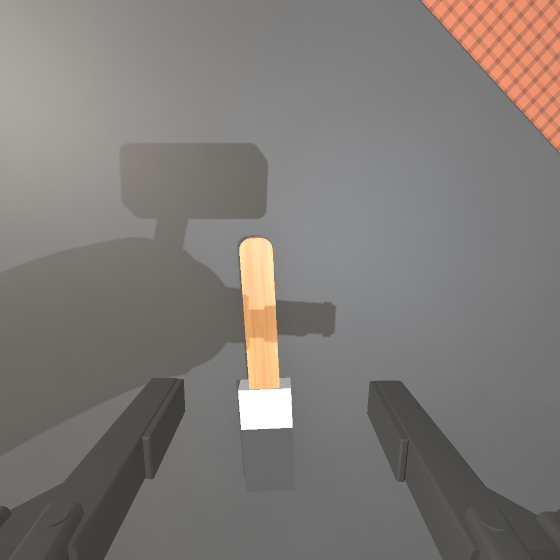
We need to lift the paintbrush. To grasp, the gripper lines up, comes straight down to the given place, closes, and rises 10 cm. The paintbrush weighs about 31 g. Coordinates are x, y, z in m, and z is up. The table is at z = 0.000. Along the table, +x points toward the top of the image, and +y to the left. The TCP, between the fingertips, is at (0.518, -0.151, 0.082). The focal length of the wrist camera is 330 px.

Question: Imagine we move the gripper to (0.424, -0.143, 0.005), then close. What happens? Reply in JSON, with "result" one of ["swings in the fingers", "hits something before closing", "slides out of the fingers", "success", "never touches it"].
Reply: {"result": "success"}
